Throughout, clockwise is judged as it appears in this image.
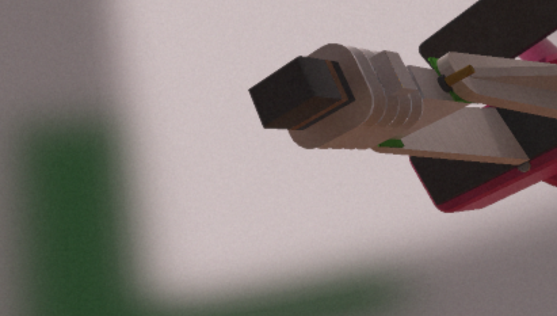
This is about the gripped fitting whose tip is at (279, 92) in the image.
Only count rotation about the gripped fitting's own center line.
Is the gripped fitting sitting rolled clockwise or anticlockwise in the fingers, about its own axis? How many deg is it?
4 deg clockwise
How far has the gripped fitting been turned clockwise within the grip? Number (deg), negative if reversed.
4
